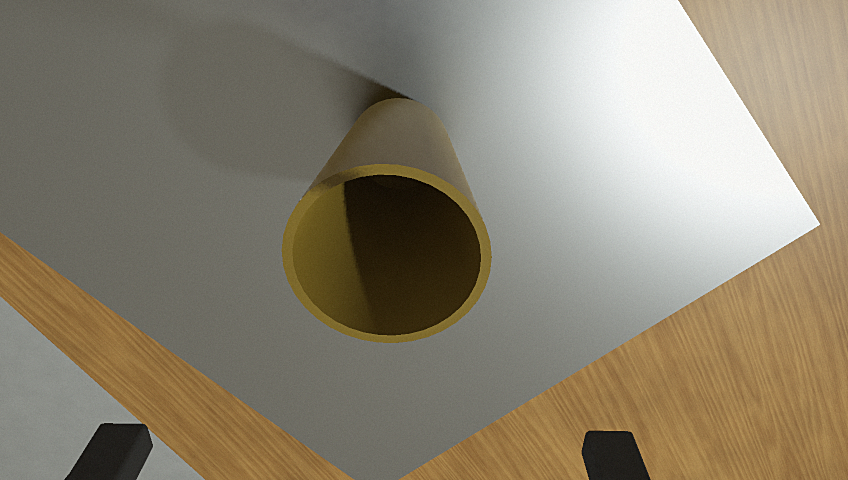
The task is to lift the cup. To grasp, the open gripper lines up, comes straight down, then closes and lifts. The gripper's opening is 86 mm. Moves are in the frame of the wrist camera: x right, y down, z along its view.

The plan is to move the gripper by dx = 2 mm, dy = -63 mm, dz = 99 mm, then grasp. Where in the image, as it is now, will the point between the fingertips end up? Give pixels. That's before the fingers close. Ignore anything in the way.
[398, 175]

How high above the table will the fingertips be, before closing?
71 mm

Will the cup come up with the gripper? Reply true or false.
true
